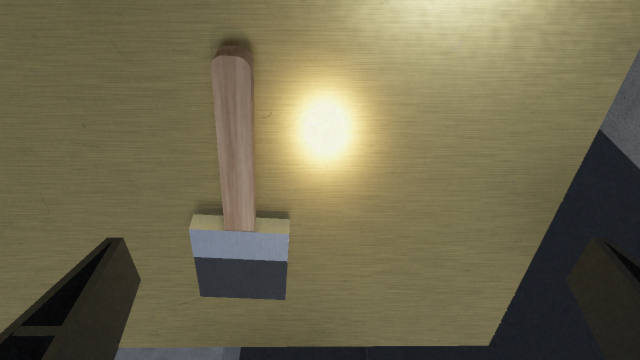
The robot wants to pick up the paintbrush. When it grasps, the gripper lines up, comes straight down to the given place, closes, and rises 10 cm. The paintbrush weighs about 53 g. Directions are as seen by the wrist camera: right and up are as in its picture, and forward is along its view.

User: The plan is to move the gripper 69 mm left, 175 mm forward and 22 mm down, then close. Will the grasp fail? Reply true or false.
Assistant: false
